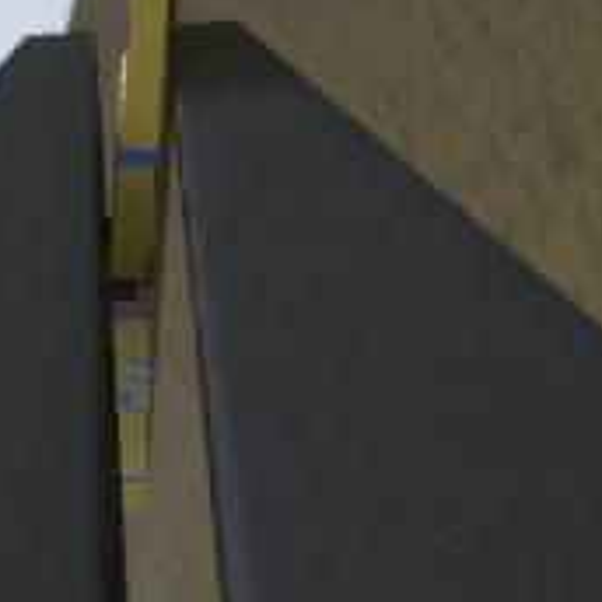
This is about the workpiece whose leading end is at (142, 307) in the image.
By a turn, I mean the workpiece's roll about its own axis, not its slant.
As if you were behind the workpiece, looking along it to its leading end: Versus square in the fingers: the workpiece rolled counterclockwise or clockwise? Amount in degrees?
clockwise, 8.1°
